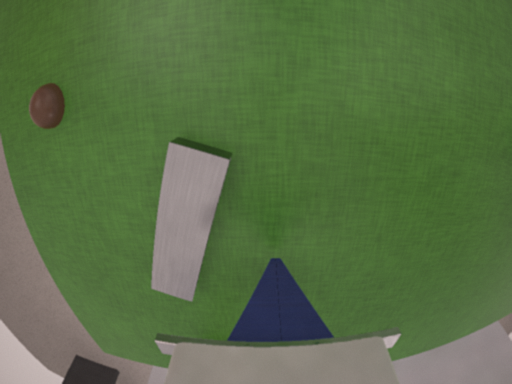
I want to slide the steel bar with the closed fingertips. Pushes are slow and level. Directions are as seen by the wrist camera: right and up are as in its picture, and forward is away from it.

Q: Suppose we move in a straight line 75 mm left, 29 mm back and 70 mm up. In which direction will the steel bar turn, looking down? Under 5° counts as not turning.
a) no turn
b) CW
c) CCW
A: c
